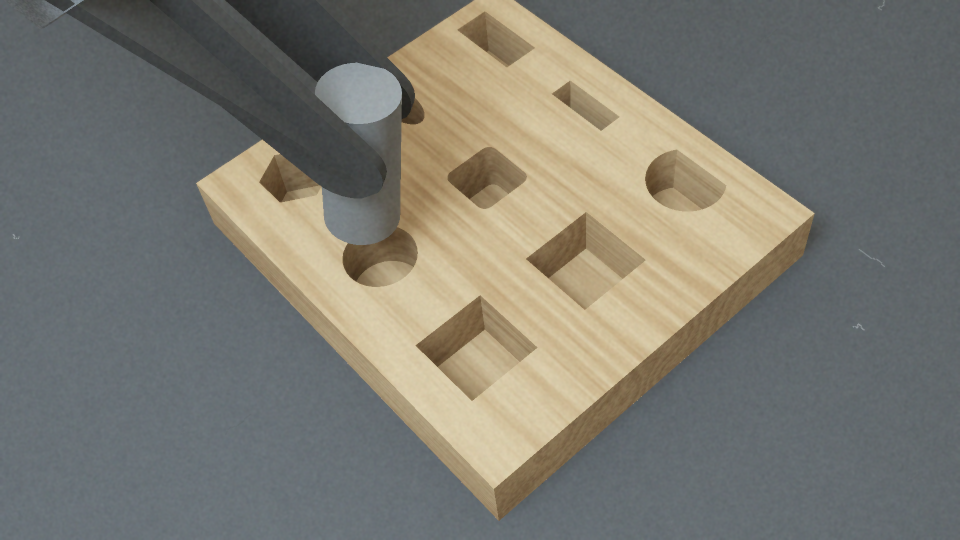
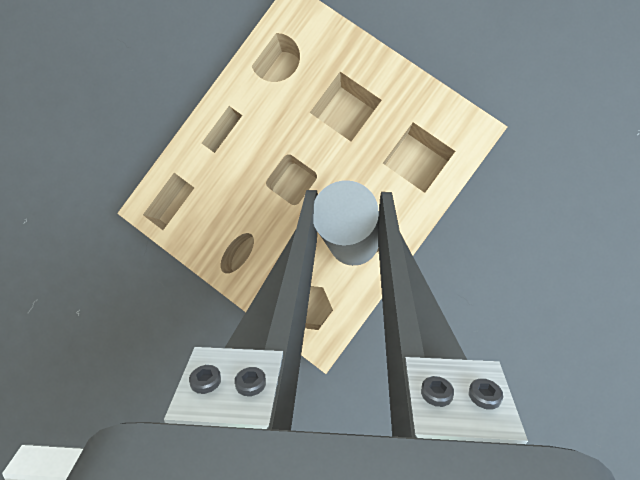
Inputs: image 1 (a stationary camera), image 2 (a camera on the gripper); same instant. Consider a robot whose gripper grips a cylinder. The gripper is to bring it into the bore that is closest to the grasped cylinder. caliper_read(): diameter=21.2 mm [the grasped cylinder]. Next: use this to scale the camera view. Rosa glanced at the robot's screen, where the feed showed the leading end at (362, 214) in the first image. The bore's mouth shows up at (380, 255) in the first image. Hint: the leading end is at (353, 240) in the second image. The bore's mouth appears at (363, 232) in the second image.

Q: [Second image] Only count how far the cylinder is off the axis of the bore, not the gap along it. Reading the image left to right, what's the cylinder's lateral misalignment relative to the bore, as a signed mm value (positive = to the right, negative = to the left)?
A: -4.5 mm
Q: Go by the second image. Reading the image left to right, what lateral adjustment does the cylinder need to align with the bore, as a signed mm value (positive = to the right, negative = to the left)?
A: +4.5 mm
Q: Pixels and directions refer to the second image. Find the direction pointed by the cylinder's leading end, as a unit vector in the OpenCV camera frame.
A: [0.13, 0.19, 0.97]
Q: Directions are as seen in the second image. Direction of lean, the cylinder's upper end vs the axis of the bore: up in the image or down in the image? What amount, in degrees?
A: 7° up
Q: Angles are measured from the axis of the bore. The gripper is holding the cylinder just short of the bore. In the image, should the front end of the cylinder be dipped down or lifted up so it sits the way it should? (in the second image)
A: up
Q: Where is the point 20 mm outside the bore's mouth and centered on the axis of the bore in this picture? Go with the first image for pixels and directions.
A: (369, 212)
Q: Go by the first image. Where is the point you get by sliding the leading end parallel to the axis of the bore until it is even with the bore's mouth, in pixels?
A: (368, 240)
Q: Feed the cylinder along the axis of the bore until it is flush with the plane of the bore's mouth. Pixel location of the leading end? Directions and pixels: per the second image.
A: (353, 242)
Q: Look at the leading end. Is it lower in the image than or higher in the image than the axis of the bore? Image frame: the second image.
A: lower
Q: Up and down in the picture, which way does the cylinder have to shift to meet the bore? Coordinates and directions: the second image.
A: Up
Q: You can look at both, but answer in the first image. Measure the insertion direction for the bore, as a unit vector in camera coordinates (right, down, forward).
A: [0.07, 0.57, 0.82]
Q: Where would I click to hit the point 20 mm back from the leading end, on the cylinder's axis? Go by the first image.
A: (360, 166)
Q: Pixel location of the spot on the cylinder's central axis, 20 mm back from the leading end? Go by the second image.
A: (350, 230)
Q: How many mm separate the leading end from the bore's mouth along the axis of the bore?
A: 12.1 mm
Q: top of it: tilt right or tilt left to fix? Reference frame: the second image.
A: right
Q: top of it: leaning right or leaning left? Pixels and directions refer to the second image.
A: left
